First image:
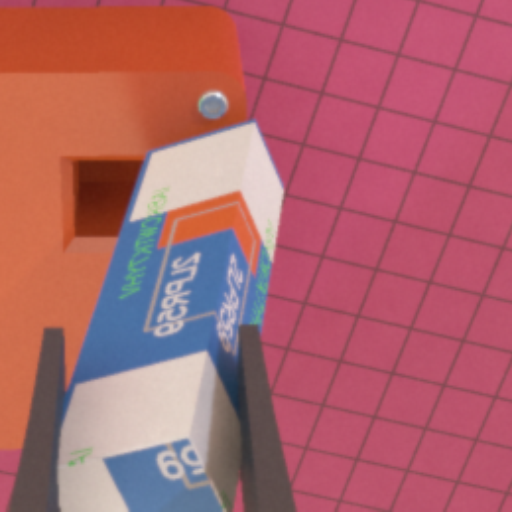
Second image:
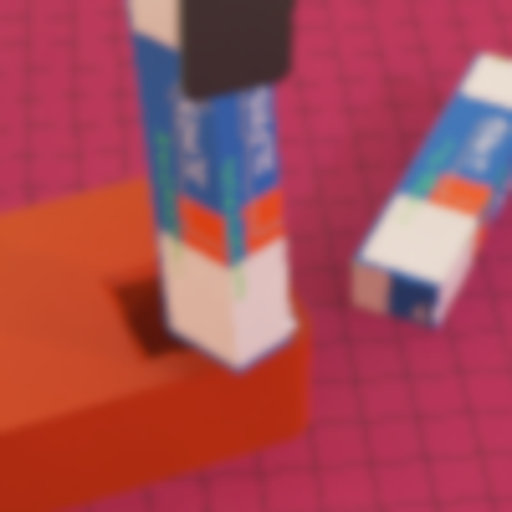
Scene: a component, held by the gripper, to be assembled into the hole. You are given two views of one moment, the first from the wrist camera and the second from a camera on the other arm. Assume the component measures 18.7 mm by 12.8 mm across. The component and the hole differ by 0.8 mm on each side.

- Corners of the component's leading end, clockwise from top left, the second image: (168, 331), (220, 299), (290, 340), (239, 374)
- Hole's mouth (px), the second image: (166, 306)
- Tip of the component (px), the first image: (215, 168)

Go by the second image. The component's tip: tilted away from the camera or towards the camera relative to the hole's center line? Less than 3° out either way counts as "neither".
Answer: Towards

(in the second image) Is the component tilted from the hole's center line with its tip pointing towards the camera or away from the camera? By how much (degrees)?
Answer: 9° towards

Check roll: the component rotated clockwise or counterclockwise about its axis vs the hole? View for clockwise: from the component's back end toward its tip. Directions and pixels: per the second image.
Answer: Counterclockwise
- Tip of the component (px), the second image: (229, 335)

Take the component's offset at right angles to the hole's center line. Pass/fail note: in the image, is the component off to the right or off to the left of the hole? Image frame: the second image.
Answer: Off to the right

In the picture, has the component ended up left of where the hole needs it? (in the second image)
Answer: No
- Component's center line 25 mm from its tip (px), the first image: (195, 251)
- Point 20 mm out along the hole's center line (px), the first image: (134, 271)

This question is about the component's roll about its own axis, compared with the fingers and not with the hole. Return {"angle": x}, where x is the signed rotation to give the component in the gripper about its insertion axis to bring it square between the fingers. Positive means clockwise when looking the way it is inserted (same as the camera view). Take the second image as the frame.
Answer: {"angle": 22}

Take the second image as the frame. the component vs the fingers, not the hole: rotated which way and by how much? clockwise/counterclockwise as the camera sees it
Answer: counterclockwise, 22°

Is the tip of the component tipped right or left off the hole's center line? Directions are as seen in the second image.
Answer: Right

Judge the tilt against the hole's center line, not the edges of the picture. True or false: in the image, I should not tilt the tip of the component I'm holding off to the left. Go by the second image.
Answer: False
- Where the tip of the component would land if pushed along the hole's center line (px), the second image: (229, 342)
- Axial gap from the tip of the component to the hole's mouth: 1.9 mm
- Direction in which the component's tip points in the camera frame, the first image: [0.14, -0.40, 0.91]

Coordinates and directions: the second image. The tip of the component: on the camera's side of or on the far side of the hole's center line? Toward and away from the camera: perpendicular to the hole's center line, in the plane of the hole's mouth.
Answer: Camera's side

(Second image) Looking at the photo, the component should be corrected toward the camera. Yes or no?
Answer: No
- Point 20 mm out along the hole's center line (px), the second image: (161, 227)
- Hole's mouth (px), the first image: (135, 204)
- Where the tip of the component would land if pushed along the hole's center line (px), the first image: (215, 162)
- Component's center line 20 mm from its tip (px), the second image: (220, 245)

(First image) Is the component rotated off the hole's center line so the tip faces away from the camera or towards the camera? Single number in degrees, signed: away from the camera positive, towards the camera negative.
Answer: 0
